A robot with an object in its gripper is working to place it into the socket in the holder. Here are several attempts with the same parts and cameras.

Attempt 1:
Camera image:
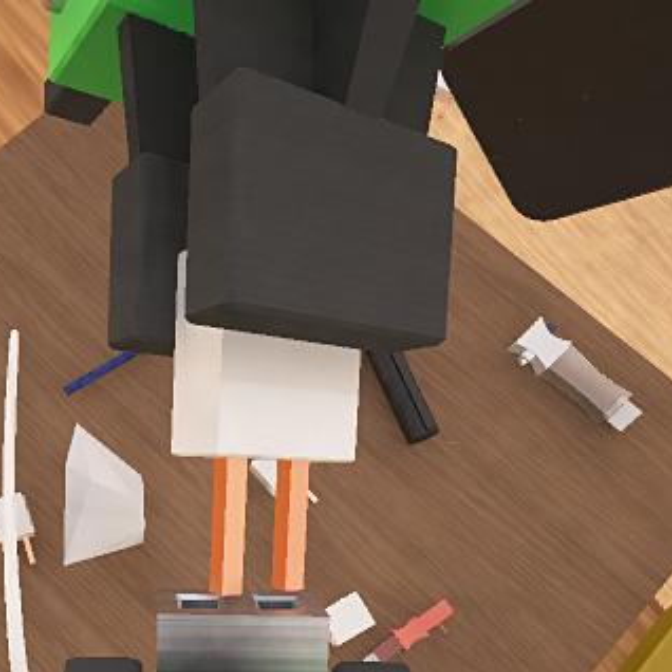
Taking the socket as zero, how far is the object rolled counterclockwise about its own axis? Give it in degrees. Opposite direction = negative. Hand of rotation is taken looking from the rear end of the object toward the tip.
28
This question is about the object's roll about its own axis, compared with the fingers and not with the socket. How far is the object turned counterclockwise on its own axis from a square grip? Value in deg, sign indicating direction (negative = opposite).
0
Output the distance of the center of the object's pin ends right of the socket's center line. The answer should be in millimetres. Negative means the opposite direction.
2
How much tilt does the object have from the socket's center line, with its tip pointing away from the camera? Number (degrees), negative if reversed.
-6
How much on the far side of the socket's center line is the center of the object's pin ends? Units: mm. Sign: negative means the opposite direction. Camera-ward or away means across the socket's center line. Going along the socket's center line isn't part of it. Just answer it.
3
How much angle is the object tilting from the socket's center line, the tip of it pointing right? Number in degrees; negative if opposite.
0

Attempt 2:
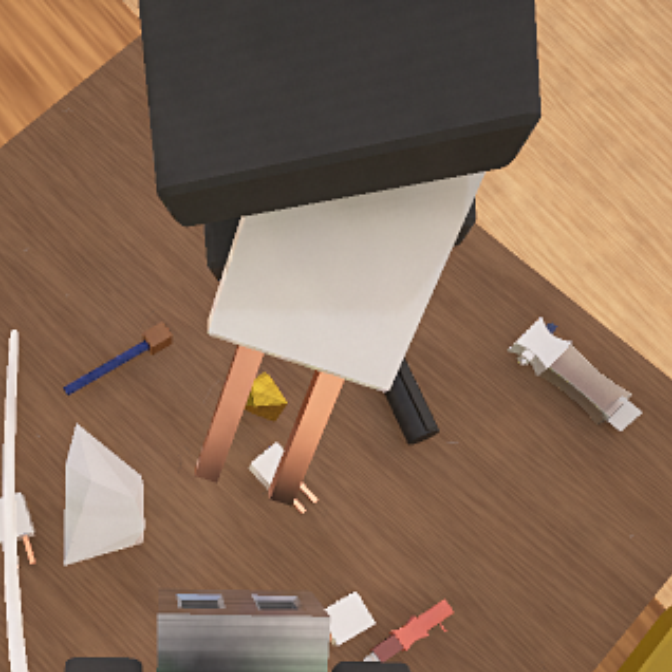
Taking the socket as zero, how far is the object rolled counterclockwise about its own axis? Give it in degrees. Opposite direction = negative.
-1
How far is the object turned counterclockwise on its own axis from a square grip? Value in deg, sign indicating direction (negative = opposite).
16
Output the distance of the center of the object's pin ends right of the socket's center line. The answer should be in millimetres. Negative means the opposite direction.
0
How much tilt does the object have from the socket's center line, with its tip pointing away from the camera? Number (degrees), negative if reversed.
12
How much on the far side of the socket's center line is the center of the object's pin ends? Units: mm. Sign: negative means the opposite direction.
2
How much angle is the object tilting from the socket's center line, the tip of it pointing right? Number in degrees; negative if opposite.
-17

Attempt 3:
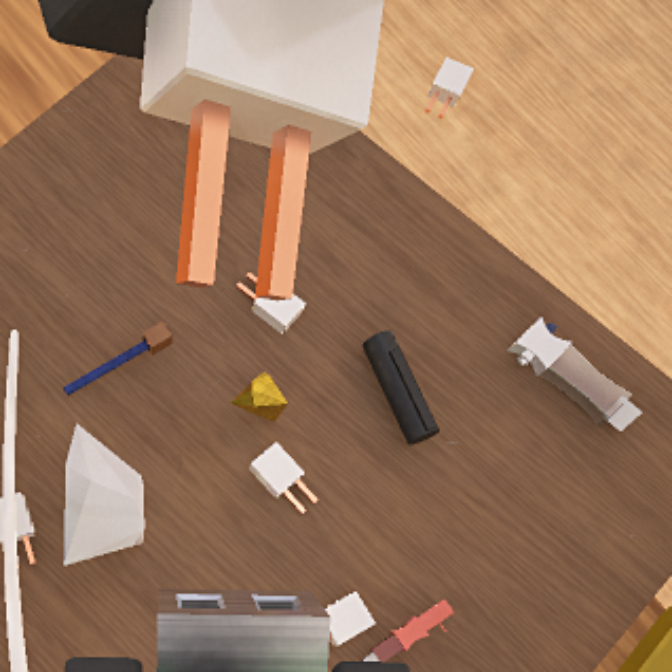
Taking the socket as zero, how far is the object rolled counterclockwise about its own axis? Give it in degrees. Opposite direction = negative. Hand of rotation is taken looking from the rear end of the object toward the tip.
24
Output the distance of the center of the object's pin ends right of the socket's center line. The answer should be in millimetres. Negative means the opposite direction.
-1
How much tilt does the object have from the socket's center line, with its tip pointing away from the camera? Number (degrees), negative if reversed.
-1
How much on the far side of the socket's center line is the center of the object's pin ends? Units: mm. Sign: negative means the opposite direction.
-5
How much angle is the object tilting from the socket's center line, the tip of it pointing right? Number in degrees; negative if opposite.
-4
